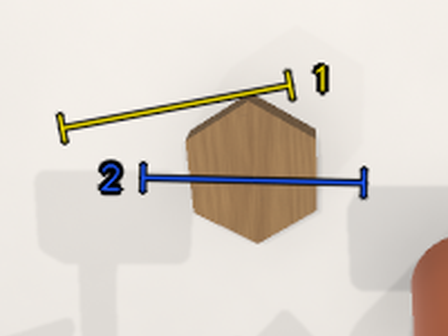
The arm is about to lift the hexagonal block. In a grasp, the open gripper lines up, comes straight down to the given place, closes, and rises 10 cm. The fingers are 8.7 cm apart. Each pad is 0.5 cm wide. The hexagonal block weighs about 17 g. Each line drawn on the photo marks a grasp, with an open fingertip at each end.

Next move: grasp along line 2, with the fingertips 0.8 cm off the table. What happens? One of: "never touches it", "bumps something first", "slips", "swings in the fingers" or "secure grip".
secure grip
